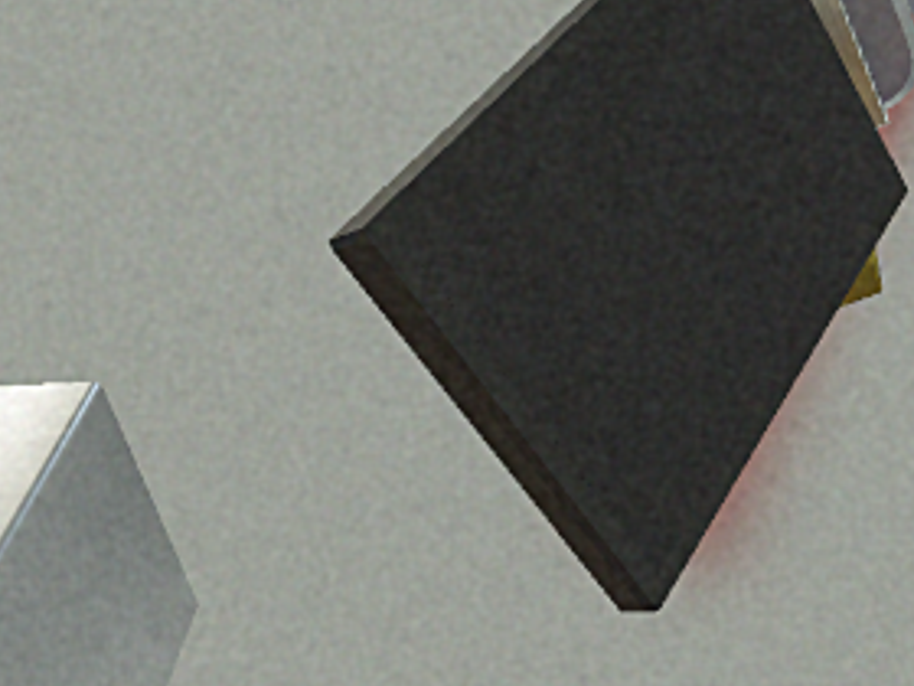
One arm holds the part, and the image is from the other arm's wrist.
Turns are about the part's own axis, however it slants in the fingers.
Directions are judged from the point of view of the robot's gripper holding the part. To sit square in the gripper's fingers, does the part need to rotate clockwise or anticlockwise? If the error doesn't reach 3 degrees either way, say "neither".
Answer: anticlockwise

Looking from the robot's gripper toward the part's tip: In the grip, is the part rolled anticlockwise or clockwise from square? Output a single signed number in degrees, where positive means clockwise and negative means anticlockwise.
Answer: +5.8
